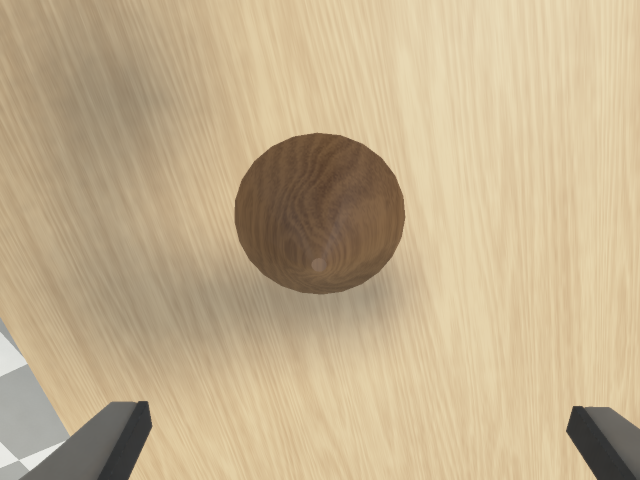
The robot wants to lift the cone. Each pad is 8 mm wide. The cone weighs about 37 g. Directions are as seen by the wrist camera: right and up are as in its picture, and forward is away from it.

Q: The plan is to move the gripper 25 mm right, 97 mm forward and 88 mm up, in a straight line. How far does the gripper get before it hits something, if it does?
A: About 88 mm
